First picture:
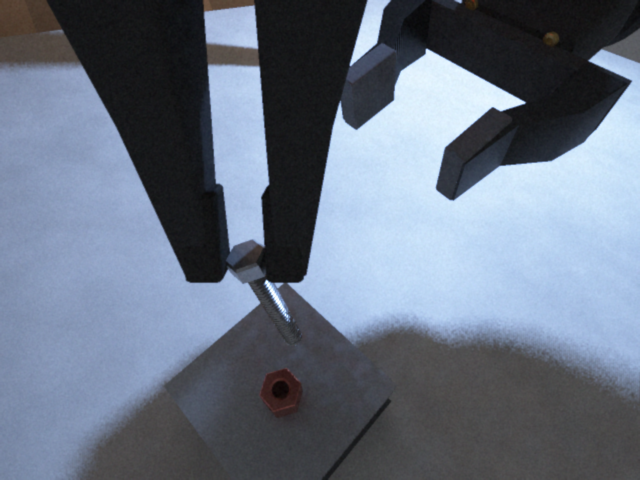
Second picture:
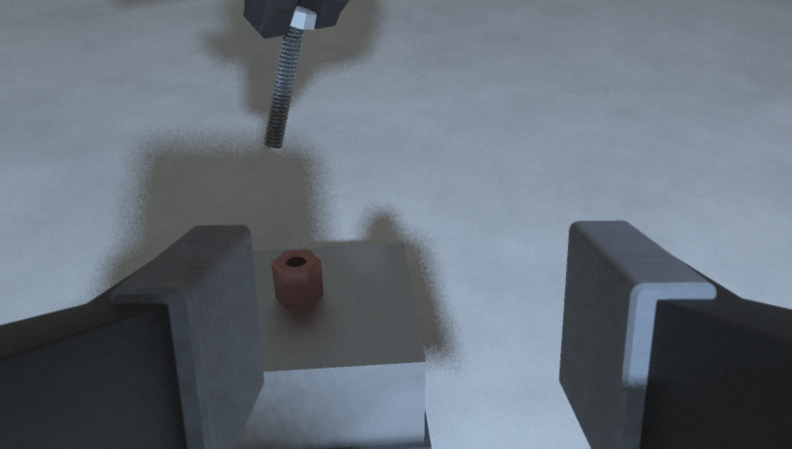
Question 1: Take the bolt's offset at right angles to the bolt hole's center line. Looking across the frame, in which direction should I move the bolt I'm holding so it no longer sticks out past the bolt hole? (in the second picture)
To the right.

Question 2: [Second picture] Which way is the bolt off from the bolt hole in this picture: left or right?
left

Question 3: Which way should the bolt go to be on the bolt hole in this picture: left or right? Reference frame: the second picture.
right

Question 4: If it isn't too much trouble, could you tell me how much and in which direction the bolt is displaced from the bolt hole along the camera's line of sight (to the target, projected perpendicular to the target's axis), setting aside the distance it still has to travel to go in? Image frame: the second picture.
8 mm toward the camera

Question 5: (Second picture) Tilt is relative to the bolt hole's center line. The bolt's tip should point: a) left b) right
b
